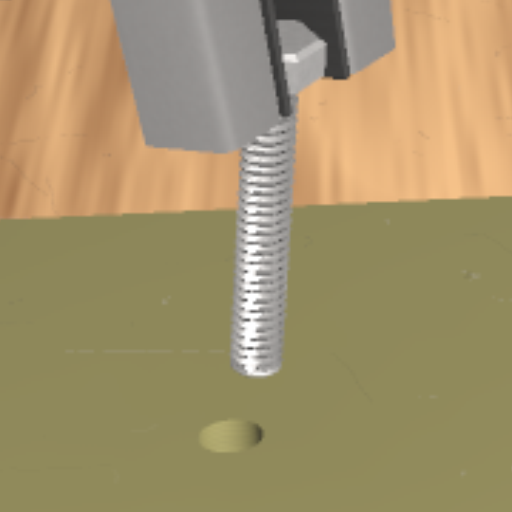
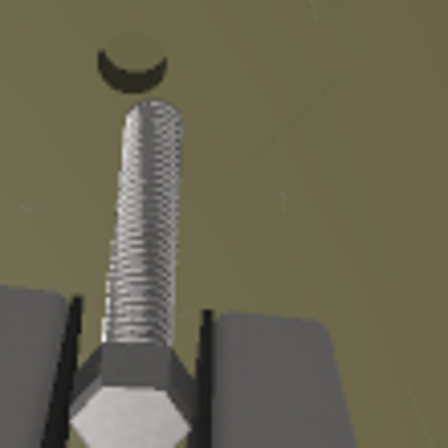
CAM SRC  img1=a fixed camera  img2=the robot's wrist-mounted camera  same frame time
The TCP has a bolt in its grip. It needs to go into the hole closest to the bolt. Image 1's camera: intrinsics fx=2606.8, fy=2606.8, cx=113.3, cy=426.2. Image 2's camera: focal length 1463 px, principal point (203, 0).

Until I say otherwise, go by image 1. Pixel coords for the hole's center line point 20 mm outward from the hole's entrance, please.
(213, 243)

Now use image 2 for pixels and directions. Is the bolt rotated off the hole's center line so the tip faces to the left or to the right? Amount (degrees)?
1 degree left

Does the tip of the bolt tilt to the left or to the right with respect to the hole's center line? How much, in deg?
1 degree left

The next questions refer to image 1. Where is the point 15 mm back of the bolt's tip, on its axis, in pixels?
(263, 222)

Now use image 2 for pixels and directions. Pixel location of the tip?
(154, 120)

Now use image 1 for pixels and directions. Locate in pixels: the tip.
(255, 364)

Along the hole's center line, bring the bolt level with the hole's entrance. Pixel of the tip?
(261, 428)

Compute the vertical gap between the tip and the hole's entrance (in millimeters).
6.8

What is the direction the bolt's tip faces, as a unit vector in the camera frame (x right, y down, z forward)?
[-0.02, 0.84, 0.55]

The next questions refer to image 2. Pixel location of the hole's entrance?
(132, 63)

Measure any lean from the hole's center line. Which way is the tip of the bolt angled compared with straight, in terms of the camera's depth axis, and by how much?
Toward the camera, 8°

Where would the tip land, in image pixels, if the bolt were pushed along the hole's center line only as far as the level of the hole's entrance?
(158, 83)

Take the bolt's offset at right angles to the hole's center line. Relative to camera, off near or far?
Far

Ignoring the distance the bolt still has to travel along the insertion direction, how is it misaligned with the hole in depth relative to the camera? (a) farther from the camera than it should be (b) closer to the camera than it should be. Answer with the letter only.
a

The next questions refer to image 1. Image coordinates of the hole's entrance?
(230, 436)
